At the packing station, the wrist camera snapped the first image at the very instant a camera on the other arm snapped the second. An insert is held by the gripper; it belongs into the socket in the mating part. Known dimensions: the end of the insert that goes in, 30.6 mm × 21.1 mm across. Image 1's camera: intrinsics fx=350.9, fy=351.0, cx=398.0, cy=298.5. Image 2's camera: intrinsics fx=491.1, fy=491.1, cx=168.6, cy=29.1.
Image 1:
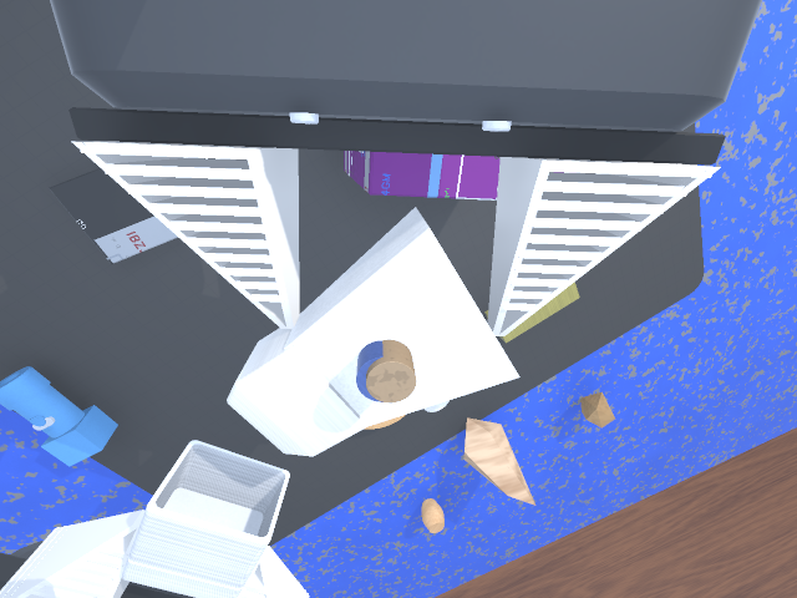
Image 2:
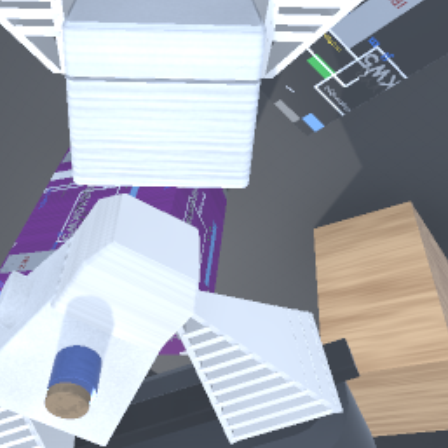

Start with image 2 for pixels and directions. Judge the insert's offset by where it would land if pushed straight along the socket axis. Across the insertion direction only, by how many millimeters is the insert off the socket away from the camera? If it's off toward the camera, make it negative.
+4 mm

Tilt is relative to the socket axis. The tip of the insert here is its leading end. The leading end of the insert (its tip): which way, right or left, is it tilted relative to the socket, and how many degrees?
Right, 30°

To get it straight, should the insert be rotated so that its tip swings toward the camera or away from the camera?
Away from the camera

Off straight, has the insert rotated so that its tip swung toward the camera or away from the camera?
Toward the camera
